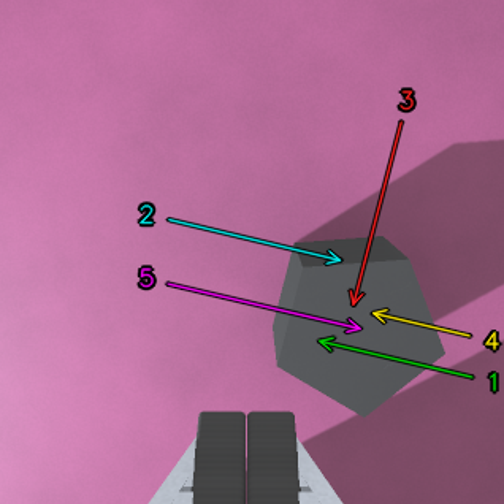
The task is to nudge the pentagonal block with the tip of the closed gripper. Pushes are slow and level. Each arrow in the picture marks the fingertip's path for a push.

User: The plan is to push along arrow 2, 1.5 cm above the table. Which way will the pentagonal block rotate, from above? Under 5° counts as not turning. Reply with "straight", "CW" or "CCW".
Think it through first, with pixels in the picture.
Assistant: The push goes from (168, 219) to (340, 260).
In the picture, it goes mostly right.
The center of mass is at (350, 314).
The push's line passes above the center of mass.
Pushing right, above the center of mass, turns it clockwise.
Answer: CW
